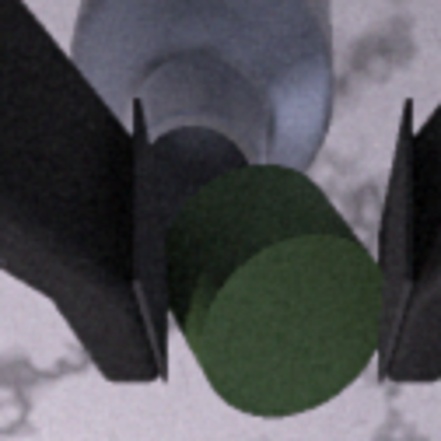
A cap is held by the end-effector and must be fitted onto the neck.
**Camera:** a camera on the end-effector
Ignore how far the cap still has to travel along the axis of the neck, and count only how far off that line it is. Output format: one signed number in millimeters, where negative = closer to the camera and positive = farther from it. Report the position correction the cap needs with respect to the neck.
1
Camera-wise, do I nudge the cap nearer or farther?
farther
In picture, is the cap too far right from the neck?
Yes
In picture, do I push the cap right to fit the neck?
No
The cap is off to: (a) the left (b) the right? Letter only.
b
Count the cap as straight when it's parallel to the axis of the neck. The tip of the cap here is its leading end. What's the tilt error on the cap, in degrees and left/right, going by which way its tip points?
21° left
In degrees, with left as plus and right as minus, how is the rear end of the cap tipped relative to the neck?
-21°
